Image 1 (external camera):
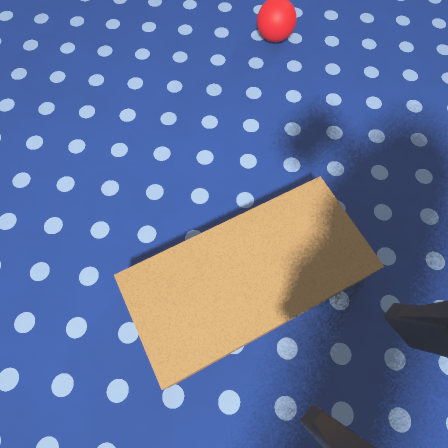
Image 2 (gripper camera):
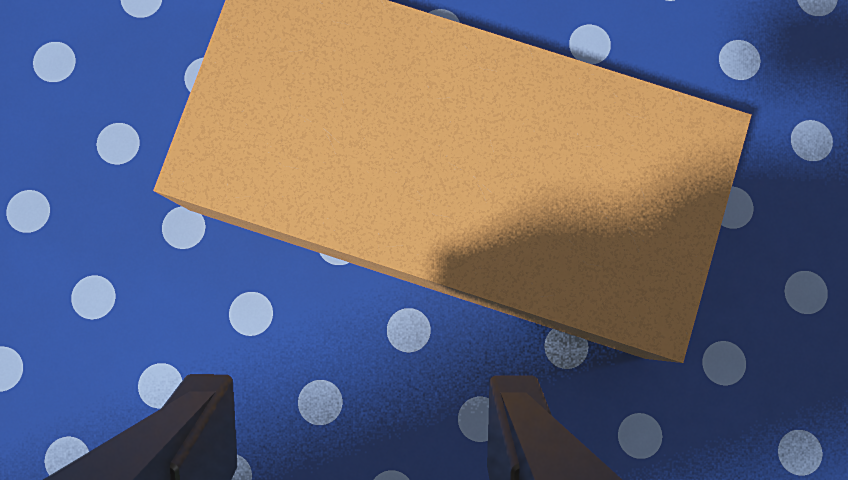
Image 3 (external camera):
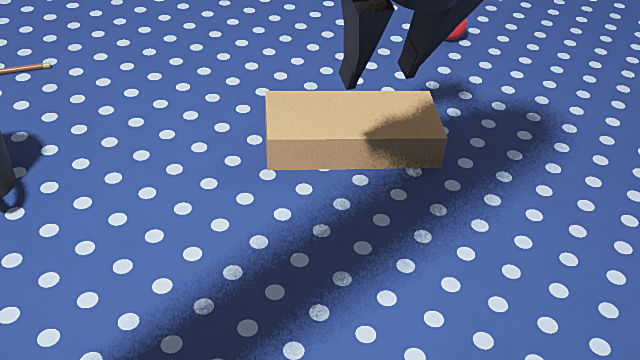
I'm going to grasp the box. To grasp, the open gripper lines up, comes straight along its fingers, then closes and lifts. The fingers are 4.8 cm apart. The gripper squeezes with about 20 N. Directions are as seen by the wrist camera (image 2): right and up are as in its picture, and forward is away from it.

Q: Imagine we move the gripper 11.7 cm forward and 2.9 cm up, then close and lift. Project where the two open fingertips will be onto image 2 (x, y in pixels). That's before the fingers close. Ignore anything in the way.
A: [321, 255] and [458, 255]

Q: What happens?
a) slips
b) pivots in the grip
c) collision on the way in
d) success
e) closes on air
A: c

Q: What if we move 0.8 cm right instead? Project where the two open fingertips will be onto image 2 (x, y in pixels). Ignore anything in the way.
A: [277, 422] and [529, 423]
